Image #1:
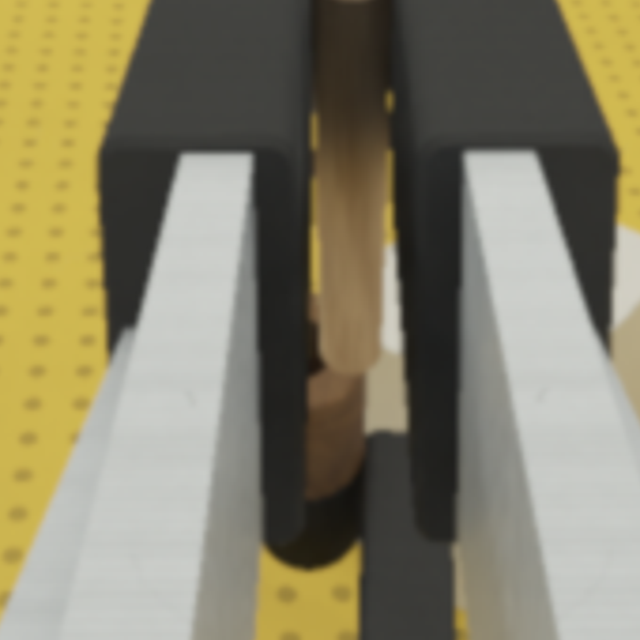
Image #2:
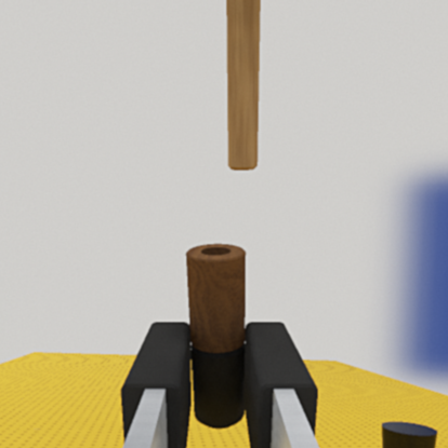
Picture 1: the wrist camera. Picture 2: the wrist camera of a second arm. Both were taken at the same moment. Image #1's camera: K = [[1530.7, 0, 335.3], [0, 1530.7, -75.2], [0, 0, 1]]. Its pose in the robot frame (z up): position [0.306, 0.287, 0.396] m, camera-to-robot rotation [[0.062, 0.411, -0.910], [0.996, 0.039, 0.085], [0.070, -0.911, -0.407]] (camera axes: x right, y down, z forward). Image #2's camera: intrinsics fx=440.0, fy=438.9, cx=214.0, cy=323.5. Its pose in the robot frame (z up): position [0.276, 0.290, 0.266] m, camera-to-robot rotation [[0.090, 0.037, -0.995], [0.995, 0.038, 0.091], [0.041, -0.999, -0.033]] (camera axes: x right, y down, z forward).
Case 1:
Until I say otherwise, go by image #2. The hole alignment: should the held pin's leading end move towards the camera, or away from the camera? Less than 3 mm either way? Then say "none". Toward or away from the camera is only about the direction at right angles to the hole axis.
away
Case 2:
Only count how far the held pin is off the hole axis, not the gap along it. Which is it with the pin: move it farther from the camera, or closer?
Move it farther from the camera, 10 mm.
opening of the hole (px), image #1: (301, 348)
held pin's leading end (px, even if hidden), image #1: (351, 349)
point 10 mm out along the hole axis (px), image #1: (299, 305)
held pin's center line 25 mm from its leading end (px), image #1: (351, 213)
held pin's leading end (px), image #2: (242, 169)
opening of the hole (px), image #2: (215, 251)
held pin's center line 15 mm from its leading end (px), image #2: (243, 87)
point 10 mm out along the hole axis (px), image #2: (214, 210)
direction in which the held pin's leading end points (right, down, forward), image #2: [0.02, 0.91, 0.42]
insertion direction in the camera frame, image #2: [0.02, 0.90, 0.43]
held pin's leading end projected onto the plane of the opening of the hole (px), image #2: (242, 263)
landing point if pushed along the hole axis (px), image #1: (351, 436)
